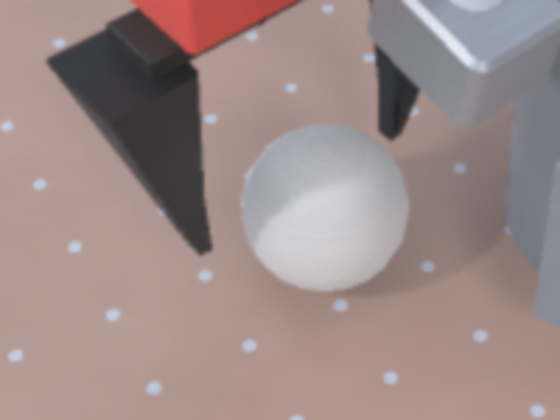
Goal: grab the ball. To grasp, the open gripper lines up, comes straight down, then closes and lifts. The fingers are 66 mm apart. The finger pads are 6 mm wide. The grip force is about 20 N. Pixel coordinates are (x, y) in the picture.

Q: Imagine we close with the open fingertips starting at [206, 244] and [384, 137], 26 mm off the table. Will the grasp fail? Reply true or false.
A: false
